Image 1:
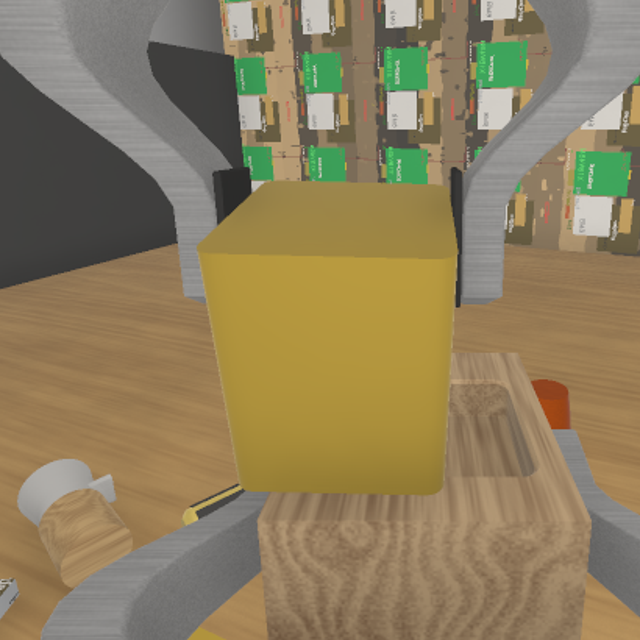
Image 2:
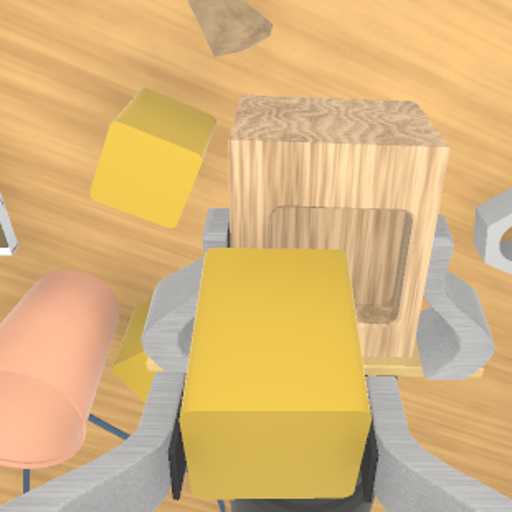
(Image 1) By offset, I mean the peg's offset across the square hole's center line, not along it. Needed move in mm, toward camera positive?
-6 mm
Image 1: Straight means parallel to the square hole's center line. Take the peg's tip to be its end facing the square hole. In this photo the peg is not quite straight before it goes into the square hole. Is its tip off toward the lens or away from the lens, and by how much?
Away from the lens, 11°
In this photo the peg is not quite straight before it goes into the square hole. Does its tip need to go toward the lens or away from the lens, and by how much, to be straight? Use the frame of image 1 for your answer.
Toward the lens, 11°
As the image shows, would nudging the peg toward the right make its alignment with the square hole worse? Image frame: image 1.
No
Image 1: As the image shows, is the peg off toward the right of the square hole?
No
